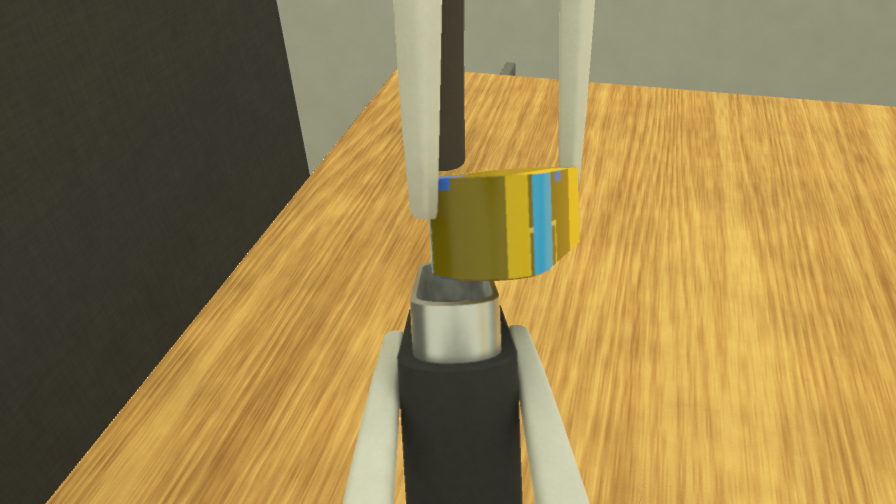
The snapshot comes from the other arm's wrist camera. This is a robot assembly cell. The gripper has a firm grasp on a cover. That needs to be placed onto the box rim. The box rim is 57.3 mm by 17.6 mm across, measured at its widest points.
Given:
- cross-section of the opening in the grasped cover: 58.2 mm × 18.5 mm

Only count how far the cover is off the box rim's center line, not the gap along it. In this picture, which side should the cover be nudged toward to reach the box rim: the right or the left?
It should be nudged toward the left.
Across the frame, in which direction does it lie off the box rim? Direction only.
right
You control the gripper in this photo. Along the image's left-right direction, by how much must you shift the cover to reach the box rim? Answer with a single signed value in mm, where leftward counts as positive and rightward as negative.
+14.1 mm
